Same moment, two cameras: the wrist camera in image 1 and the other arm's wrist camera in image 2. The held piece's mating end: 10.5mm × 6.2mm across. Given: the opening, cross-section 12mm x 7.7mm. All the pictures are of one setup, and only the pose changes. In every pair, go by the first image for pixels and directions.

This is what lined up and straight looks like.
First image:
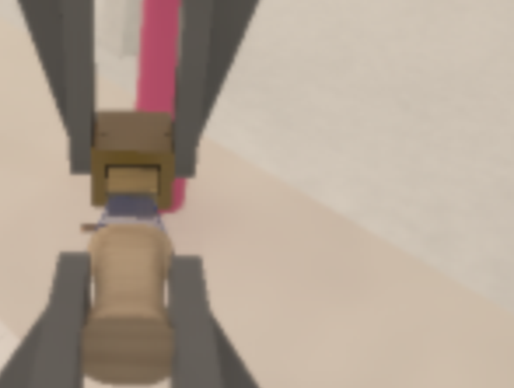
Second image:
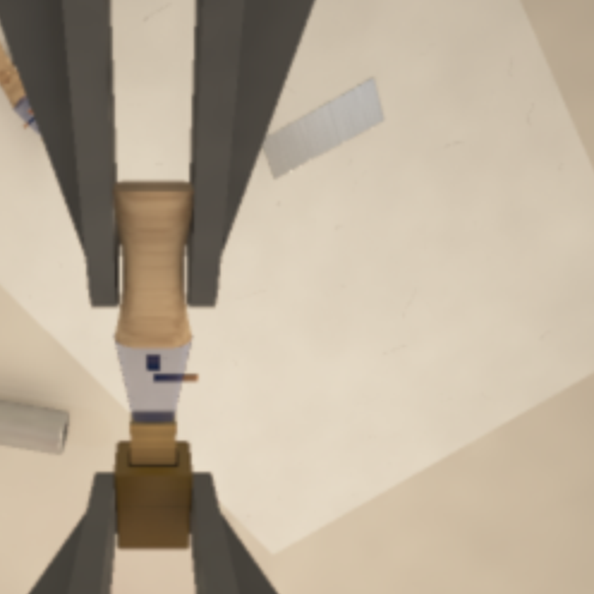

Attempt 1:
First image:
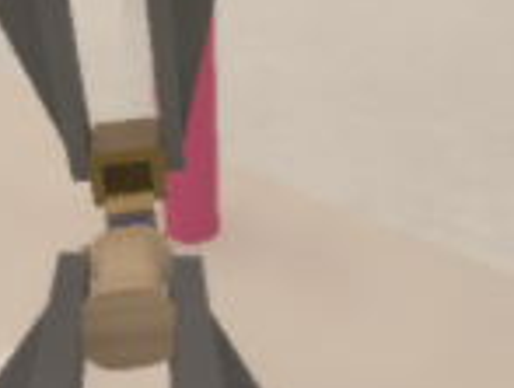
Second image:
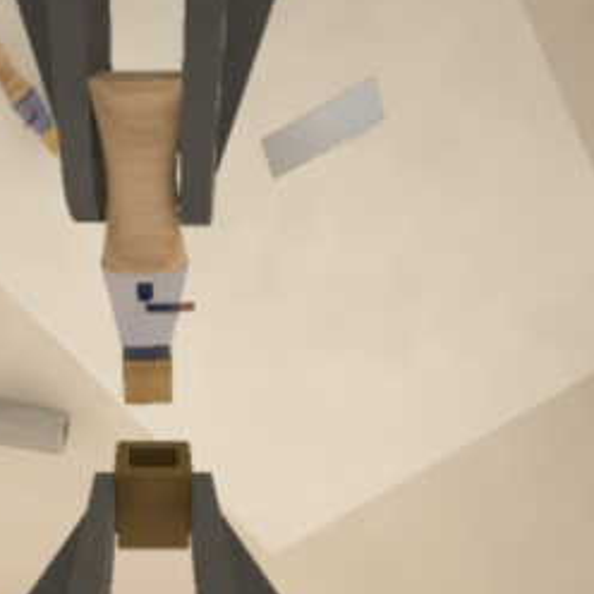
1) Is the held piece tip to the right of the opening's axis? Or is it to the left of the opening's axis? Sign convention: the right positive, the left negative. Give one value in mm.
1

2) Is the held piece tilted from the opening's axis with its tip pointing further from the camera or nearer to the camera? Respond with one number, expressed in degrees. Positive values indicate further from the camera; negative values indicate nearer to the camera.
7

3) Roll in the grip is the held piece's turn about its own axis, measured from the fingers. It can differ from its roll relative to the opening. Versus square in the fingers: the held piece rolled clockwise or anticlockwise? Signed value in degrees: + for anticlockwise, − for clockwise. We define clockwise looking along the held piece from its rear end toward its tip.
11

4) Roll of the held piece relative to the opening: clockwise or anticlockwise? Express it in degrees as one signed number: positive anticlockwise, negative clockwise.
2

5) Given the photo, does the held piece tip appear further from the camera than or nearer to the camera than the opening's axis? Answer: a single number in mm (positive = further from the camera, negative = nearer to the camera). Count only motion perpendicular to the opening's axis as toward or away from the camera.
1

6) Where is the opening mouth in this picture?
(127, 177)

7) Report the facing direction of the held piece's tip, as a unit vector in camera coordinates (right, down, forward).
[0.02, -0.31, 0.95]

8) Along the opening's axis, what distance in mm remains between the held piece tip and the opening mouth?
16 mm
